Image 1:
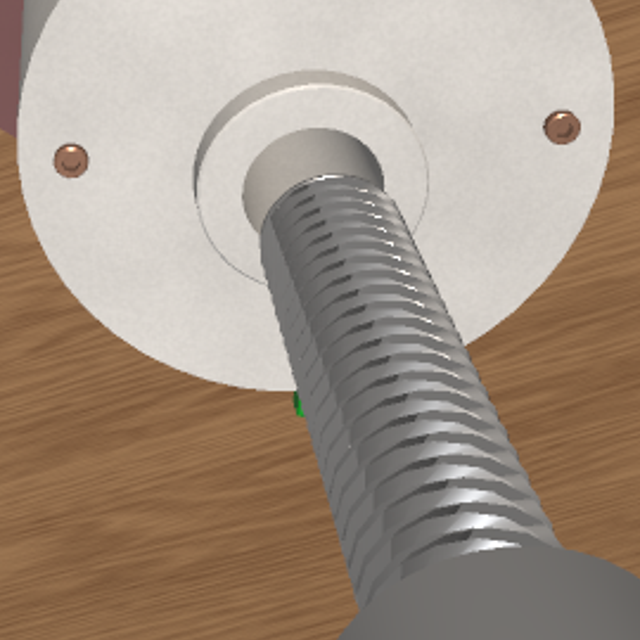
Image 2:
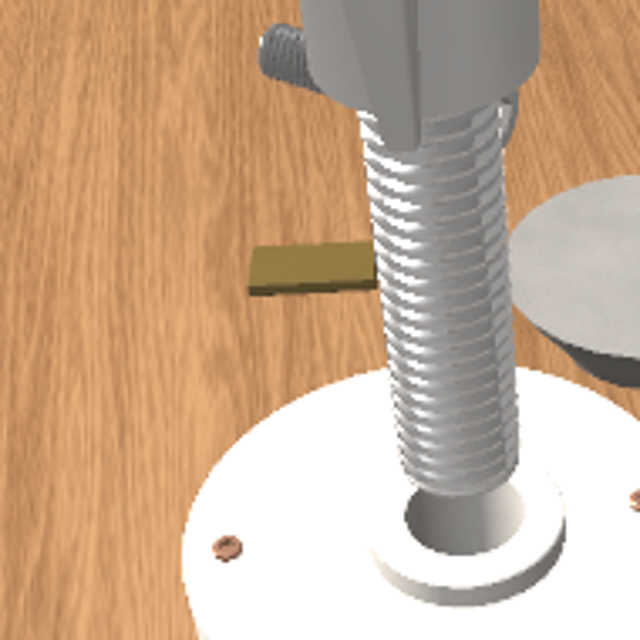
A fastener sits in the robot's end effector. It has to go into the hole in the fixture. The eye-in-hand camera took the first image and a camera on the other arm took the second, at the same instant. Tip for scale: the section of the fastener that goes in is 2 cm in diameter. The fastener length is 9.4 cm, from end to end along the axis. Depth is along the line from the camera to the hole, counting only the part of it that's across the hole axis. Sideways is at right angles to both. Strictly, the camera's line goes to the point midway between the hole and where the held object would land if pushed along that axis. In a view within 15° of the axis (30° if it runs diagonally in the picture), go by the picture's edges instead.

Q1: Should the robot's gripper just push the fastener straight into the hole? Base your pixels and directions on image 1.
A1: Yes. It's lined up and straight, so slide it straight in.
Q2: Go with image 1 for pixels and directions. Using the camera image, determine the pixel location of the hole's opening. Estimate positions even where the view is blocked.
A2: [313, 192]
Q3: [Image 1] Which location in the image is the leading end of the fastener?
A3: [330, 235]
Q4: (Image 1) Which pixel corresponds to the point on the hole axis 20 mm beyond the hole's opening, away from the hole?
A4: [341, 267]
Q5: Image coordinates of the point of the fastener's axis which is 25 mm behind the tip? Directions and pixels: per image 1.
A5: [371, 346]
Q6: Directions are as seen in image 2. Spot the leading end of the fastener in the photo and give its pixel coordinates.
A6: [460, 459]
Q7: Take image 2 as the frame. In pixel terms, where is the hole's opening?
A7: [465, 512]
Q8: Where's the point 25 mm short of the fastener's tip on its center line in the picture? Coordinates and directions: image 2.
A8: [449, 339]
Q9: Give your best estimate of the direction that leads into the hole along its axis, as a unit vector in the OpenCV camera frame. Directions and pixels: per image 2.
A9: [0.03, 0.70, 0.72]
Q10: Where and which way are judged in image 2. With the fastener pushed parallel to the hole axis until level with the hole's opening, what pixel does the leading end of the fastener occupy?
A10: [465, 511]
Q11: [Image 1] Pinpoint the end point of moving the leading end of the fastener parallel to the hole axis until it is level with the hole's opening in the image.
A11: [314, 192]
